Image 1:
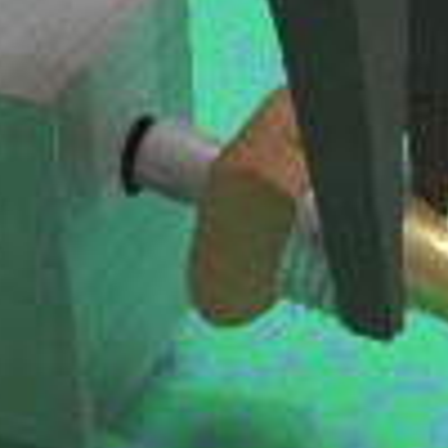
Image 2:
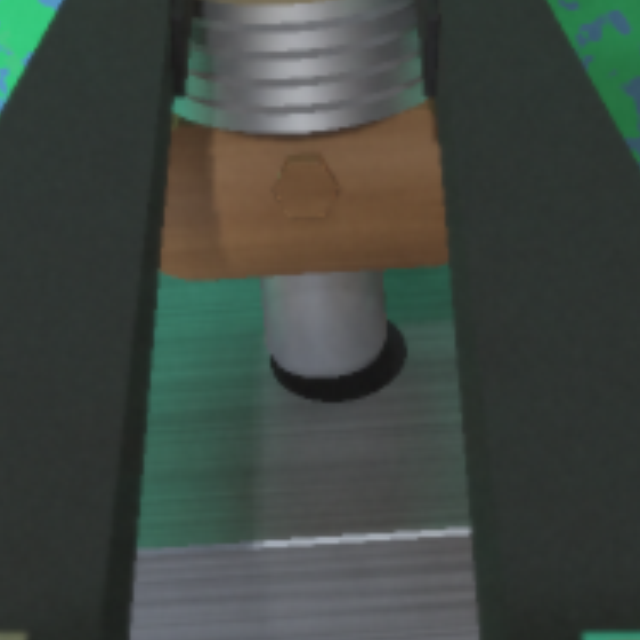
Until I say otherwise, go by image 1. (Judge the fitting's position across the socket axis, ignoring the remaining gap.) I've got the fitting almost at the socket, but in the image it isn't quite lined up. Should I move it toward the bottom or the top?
bottom
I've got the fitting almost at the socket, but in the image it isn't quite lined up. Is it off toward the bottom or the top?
top
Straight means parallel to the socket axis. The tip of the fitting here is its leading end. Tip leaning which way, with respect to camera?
Toward the camera.
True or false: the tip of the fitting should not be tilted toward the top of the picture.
True
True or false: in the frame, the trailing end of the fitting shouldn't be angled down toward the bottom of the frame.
True
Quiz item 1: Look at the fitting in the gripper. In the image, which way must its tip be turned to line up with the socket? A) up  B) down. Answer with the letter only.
B
